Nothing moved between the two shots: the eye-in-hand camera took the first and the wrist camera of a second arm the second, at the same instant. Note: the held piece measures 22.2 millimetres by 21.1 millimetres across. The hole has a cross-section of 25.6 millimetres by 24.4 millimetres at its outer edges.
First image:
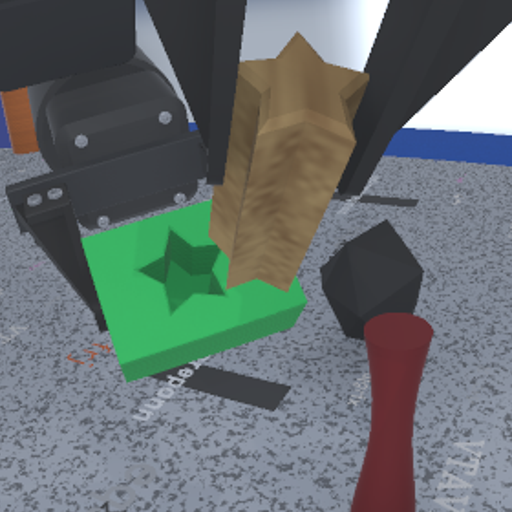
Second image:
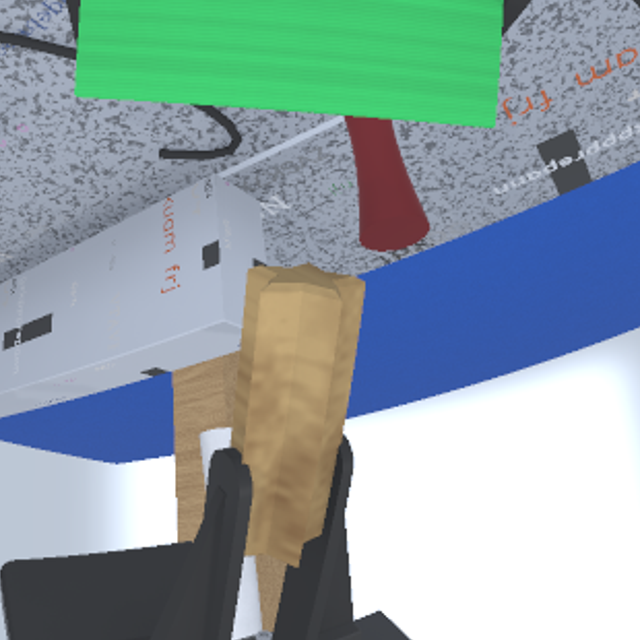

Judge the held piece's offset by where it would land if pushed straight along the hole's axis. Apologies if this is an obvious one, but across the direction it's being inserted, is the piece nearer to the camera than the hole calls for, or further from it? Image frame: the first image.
nearer

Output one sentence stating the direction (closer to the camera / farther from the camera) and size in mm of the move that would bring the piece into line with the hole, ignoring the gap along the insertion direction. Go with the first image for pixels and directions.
Move it 6.6 mm farther from the camera.

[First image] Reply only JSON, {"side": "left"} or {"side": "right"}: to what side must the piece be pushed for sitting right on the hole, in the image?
{"side": "left"}

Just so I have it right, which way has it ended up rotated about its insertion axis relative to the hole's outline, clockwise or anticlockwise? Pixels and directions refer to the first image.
Clockwise

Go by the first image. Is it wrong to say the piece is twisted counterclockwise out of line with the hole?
Yes
